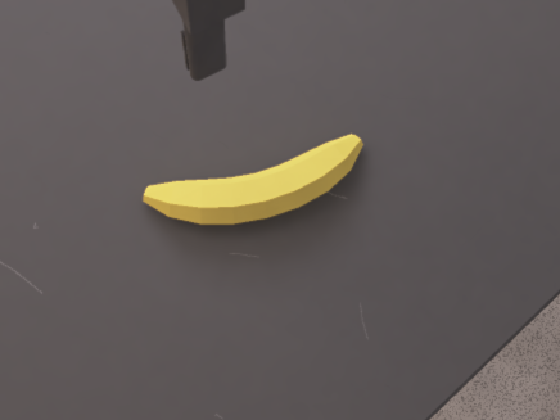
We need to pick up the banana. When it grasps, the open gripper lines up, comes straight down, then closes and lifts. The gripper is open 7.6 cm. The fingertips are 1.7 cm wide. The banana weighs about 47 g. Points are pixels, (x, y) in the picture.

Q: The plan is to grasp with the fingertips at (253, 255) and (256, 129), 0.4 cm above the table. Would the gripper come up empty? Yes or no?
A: No
